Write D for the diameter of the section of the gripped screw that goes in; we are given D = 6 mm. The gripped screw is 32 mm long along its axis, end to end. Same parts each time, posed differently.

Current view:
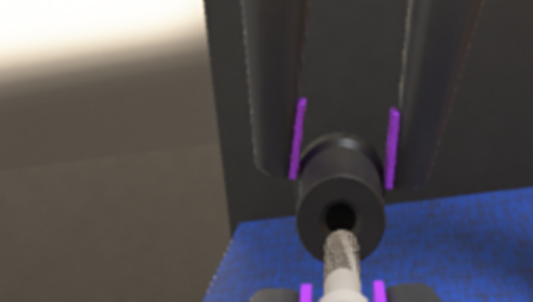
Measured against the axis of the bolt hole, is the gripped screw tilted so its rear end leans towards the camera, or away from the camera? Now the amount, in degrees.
0 degrees
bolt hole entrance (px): x=340, y=220
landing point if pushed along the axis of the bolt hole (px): x=340, y=220

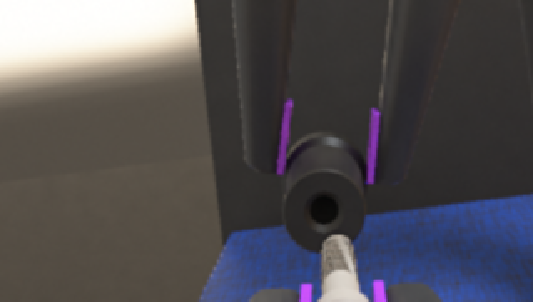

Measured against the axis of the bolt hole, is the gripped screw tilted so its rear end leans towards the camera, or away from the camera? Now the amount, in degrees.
towards, 1 degree
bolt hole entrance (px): x=324, y=211
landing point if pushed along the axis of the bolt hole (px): x=336, y=205

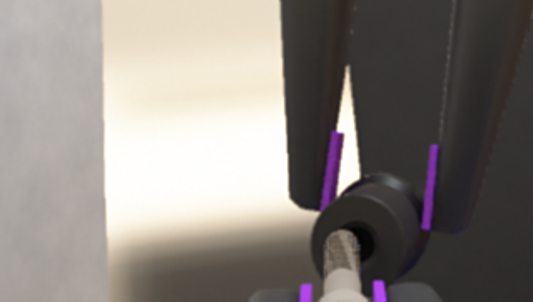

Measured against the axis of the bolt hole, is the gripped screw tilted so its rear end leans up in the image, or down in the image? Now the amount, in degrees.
down, 12 degrees
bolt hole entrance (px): x=357, y=245
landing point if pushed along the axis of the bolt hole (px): x=343, y=244

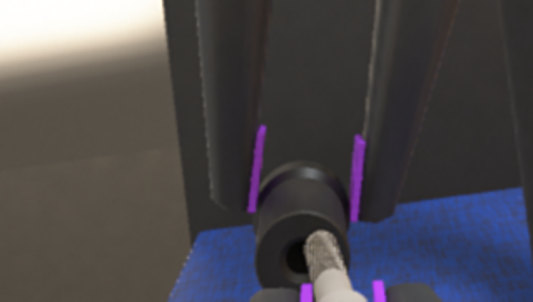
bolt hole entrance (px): x=302, y=260
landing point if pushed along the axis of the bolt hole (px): x=320, y=238

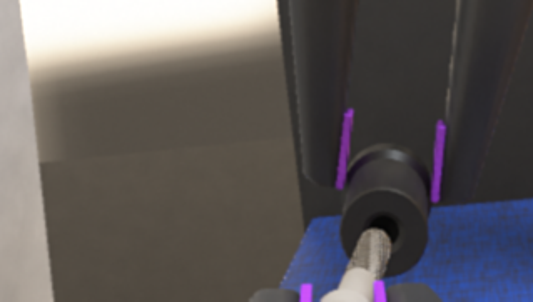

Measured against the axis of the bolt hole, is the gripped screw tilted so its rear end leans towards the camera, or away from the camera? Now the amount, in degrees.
away, 1 degree
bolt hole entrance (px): x=383, y=233
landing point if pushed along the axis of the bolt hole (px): x=378, y=214

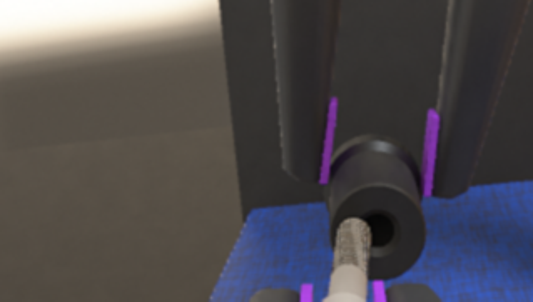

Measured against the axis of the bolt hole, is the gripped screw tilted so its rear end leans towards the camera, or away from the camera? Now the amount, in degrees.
away, 4 degrees
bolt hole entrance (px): x=377, y=233
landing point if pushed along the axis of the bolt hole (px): x=353, y=232

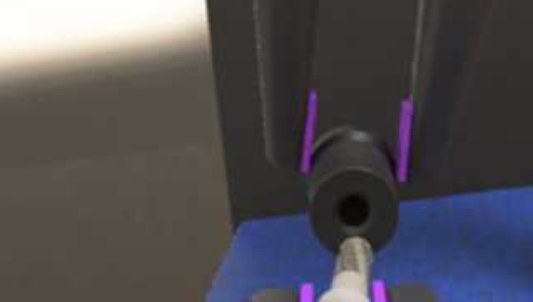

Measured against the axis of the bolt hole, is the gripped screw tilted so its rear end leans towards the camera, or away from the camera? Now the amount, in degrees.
towards, 3 degrees
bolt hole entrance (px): x=354, y=213
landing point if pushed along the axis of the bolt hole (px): x=354, y=229

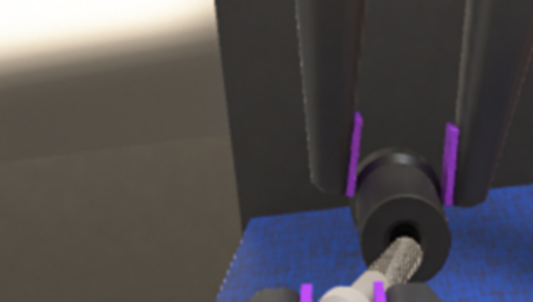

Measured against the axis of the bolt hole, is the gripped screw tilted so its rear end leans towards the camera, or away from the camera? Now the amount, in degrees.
towards, 8 degrees
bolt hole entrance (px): x=405, y=241
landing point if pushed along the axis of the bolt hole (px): x=401, y=229
